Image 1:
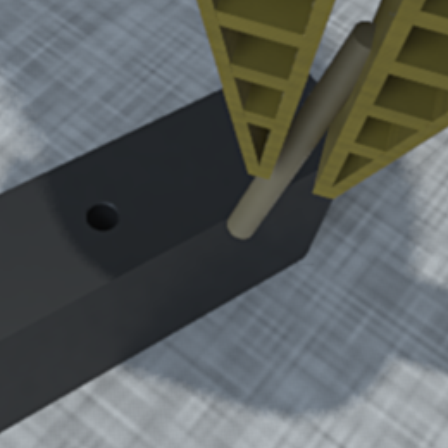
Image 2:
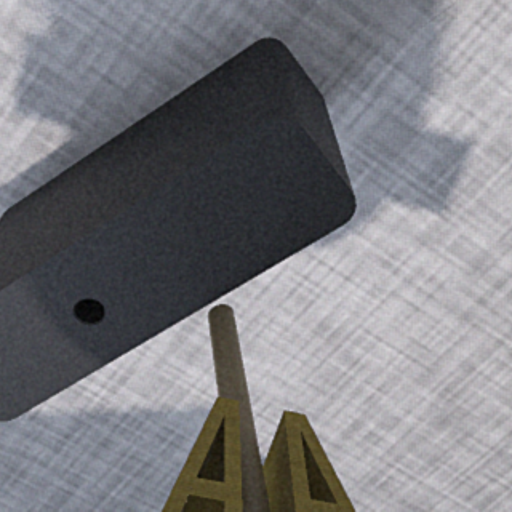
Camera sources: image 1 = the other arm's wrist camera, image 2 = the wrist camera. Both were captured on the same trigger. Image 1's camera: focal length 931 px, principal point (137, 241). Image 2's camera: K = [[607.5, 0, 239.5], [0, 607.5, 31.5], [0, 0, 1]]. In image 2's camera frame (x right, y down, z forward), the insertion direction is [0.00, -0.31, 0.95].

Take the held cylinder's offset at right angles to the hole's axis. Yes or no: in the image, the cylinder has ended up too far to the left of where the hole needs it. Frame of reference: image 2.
No
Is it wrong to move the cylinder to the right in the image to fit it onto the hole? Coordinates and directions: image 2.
Yes
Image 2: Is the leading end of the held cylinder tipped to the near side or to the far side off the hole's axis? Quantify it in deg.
0°
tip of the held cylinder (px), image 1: (240, 226)
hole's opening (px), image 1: (102, 216)
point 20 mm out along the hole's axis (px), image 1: (108, 148)
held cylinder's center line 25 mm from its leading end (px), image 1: (293, 148)
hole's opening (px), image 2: (89, 311)
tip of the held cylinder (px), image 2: (220, 314)
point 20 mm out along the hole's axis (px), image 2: (59, 408)
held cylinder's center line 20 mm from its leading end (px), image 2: (236, 413)
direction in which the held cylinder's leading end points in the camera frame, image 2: [-0.15, -0.34, 0.93]
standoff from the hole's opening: 1 mm
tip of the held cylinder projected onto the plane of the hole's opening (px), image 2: (220, 312)
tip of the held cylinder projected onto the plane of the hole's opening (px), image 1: (240, 227)
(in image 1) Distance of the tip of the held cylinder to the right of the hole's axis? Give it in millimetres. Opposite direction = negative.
24
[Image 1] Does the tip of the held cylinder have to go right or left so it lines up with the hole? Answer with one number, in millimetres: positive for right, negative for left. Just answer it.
-24
